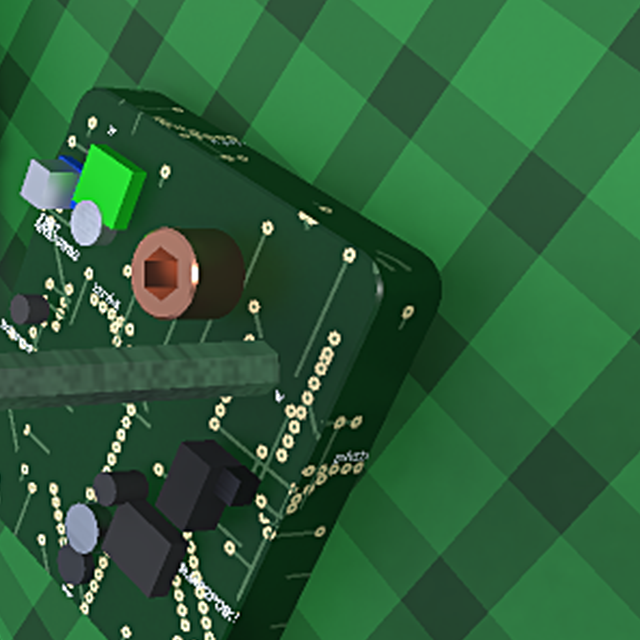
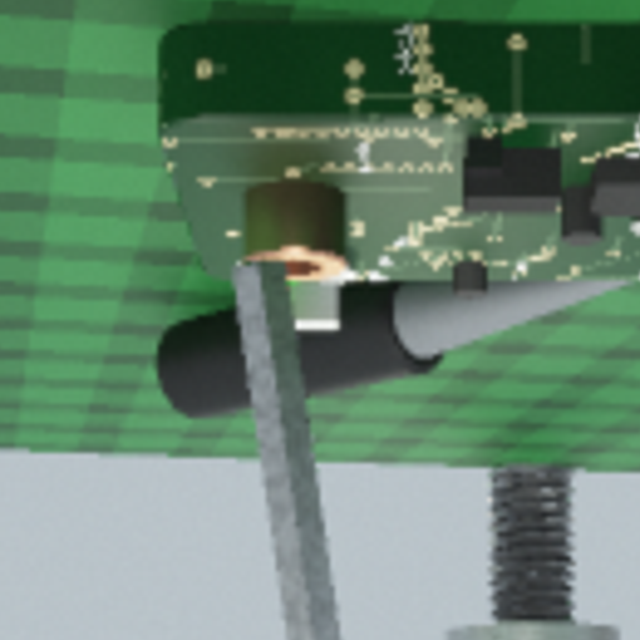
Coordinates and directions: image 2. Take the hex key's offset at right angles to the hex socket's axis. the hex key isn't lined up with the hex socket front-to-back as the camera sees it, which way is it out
forward, toward the camera
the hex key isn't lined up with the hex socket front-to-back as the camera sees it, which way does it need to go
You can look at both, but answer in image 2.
back, away from the camera
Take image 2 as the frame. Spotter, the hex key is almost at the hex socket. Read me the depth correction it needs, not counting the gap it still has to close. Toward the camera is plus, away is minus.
-24.5 mm
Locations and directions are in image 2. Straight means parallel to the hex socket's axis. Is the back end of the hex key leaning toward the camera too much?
No
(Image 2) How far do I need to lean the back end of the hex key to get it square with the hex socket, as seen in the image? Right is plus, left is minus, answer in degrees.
-9°
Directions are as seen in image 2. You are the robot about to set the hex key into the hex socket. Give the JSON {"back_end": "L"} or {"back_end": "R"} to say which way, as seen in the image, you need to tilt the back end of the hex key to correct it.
{"back_end": "L"}
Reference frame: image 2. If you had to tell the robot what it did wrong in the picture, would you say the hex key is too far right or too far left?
I'd say it's too far left.
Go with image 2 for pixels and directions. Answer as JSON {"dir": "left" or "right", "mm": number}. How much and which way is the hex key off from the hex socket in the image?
{"dir": "left", "mm": 3.6}
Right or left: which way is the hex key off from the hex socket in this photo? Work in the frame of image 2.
It's off to the left.
